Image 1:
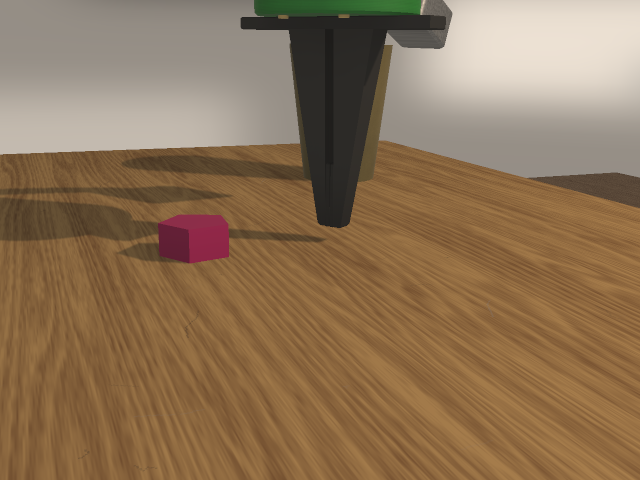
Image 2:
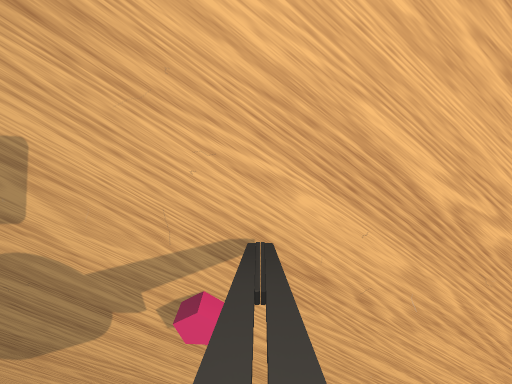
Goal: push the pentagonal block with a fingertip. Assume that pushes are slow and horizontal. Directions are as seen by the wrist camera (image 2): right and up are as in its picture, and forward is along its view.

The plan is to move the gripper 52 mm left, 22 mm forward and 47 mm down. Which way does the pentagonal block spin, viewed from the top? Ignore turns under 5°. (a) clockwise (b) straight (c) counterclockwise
c
